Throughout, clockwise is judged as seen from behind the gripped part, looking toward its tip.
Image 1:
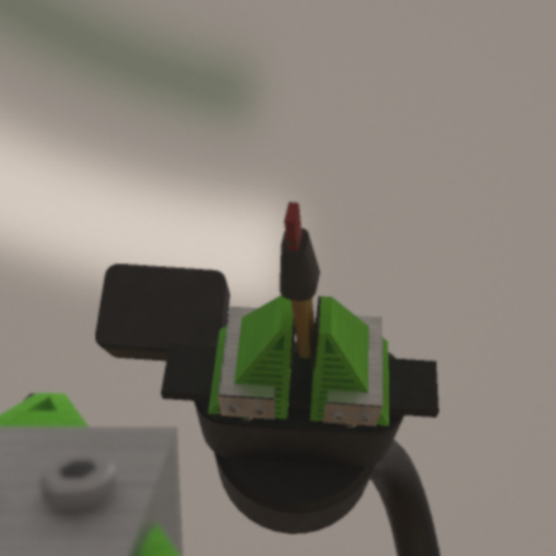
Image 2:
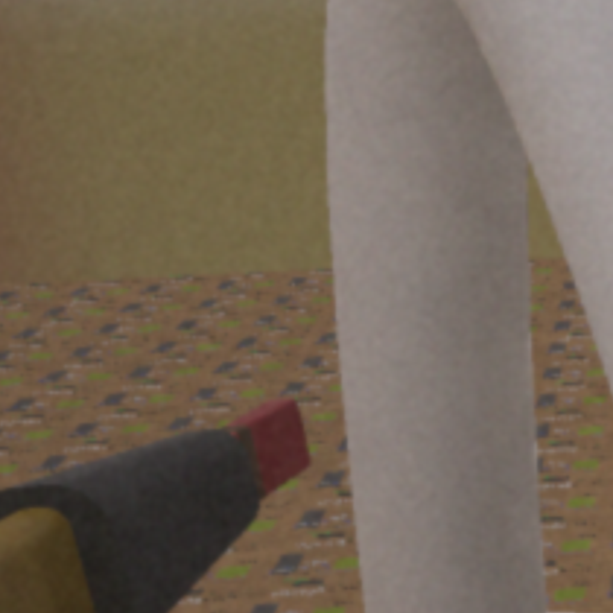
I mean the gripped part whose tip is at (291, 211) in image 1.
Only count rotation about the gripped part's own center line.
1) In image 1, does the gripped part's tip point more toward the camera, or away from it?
Toward
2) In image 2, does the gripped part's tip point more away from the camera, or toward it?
Away
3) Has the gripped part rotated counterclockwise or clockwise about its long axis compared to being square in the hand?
Counterclockwise
